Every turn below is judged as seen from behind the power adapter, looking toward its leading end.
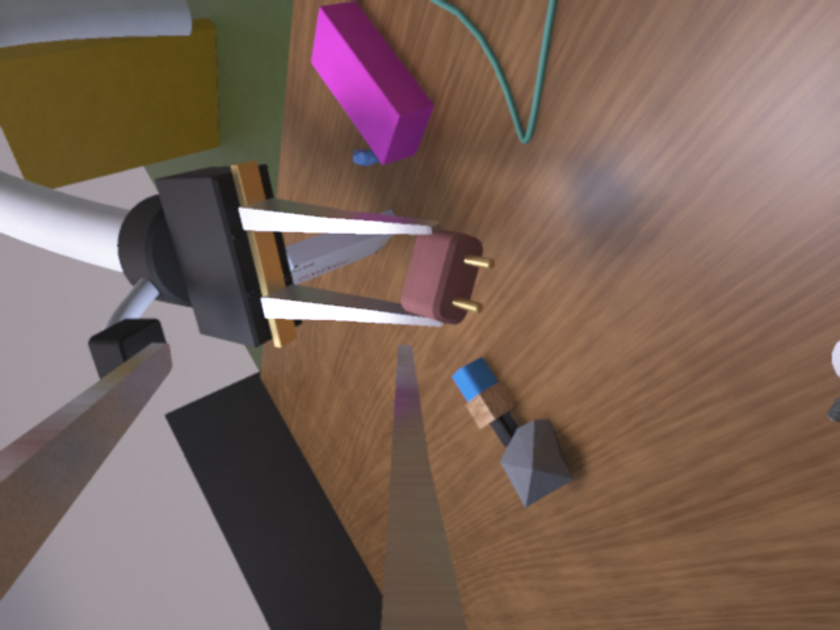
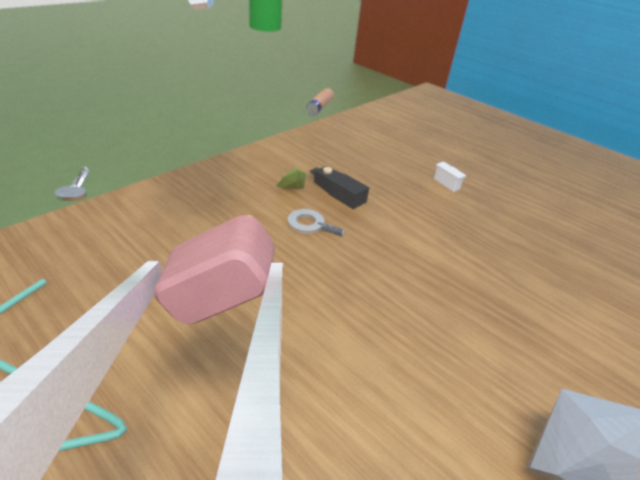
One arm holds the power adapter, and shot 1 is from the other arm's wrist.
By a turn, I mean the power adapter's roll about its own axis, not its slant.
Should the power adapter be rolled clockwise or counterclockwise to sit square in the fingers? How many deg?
29.0 degrees clockwise
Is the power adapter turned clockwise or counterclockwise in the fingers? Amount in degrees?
29.0 degrees counterclockwise
